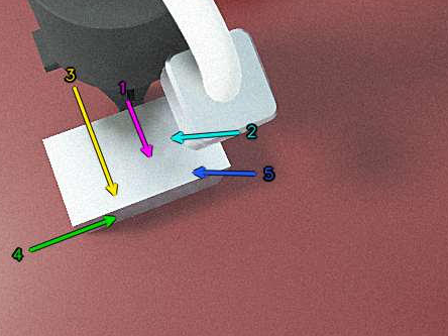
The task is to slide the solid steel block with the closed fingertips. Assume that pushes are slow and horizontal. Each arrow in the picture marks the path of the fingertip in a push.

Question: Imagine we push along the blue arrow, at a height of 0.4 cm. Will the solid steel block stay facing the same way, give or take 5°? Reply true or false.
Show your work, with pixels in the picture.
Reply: The push goes from (254, 173) to (195, 172).
In the picture, it goes mostly left.
The center of mass is at (137, 163). Projected to the push's height, it's at (137, 171).
The push's line passes through the center of mass.
Pushing left, through the center of mass, slides it with almost no turn.
Answer: true
